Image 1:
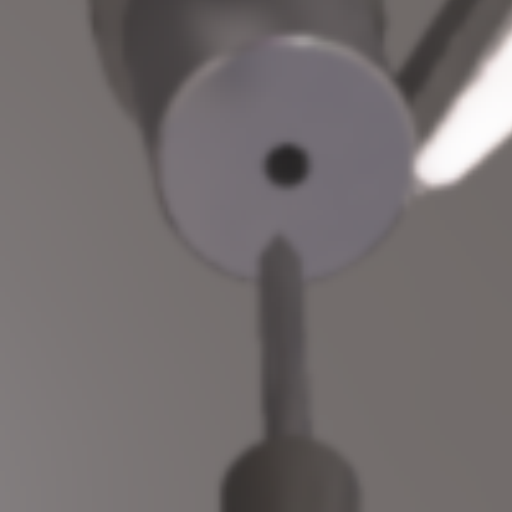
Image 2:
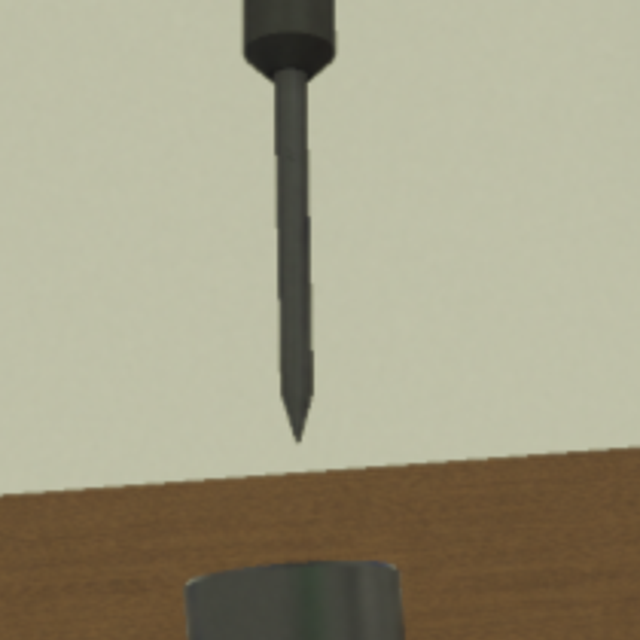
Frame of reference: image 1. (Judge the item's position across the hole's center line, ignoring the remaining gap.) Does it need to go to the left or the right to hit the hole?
right

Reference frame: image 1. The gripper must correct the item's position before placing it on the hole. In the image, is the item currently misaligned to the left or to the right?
To the left

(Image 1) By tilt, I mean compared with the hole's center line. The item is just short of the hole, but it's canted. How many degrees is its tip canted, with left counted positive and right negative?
-6°

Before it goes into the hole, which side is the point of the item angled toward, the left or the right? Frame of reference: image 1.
It's angled toward the right.
